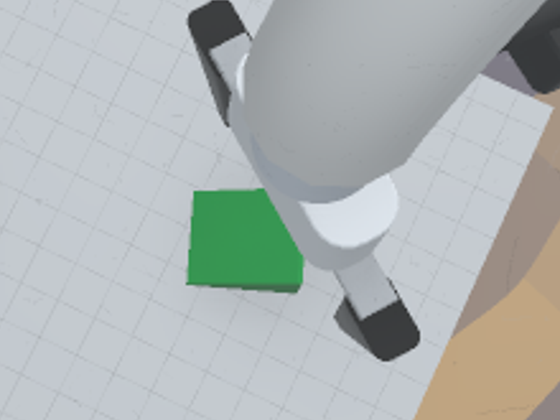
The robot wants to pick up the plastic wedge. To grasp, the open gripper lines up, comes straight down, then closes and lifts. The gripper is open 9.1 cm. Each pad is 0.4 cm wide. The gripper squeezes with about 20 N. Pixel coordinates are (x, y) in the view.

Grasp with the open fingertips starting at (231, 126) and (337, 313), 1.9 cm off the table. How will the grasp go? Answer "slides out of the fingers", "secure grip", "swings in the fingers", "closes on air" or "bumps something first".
slides out of the fingers
